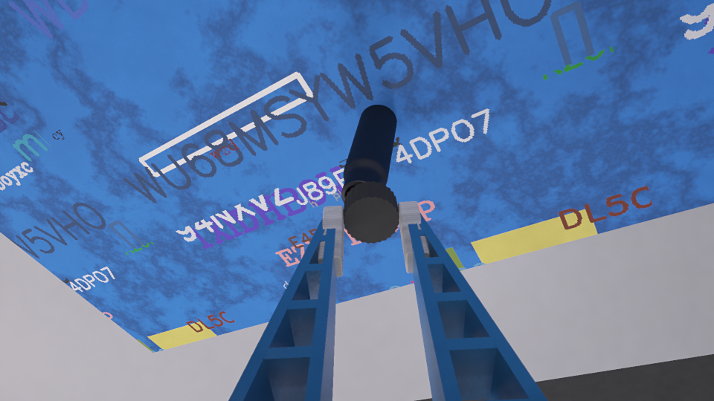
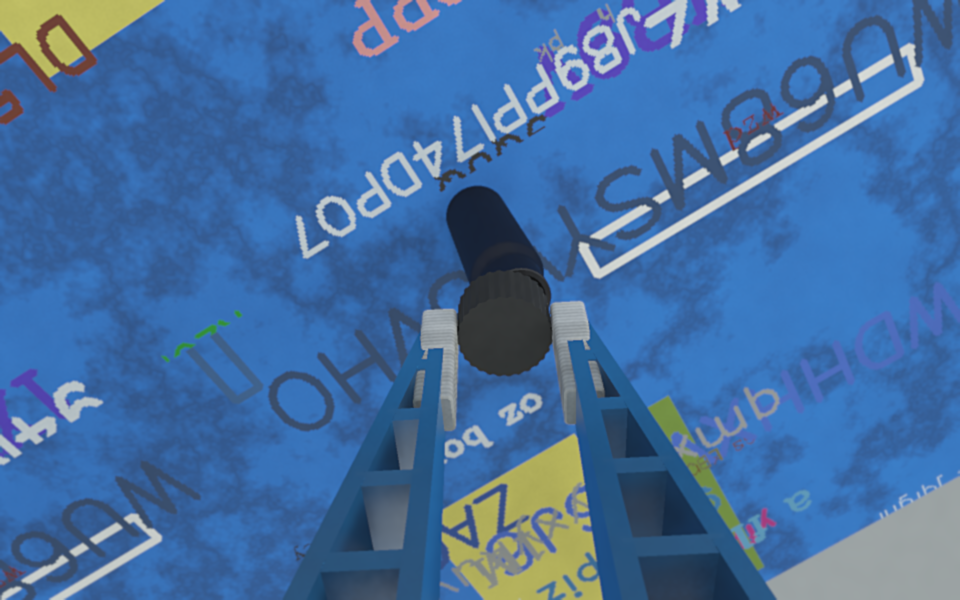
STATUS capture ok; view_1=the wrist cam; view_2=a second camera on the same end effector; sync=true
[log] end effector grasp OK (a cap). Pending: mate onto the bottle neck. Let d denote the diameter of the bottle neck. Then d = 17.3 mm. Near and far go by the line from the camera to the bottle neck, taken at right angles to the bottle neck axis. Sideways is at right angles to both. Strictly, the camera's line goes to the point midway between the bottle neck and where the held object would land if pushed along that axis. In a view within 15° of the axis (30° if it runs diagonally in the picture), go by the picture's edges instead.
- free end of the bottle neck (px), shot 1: (360, 197)
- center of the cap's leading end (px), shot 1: (370, 204)
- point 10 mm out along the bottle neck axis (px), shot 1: (357, 211)
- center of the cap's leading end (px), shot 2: (503, 309)
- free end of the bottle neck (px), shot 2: (518, 300)
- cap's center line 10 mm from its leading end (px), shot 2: (504, 331)
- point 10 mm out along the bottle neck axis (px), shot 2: (527, 316)
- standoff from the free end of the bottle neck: 4.7 mm
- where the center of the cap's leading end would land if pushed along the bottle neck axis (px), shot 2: (499, 302)
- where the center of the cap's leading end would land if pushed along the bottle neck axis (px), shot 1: (371, 197)
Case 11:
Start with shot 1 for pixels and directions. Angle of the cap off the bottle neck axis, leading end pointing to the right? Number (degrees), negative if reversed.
-8
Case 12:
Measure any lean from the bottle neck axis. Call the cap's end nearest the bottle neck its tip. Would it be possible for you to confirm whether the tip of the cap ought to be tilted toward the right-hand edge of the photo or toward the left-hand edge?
It ought to be tilted toward the right-hand edge.
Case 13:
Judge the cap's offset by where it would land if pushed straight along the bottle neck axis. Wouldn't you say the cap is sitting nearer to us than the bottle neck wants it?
Yes
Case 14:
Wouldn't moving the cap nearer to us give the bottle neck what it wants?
No
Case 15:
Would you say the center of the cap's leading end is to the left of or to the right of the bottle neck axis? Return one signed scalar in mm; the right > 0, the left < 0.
4.9
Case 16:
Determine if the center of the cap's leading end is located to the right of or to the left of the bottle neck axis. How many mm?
right, 4.9 mm
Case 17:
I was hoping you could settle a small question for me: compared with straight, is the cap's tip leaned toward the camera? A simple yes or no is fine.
No
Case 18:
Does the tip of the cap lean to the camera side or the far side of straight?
It leans to the far side, by 8°.
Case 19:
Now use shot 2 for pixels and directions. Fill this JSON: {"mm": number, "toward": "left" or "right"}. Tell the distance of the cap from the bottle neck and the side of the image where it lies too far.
{"mm": 4.7, "toward": "left"}
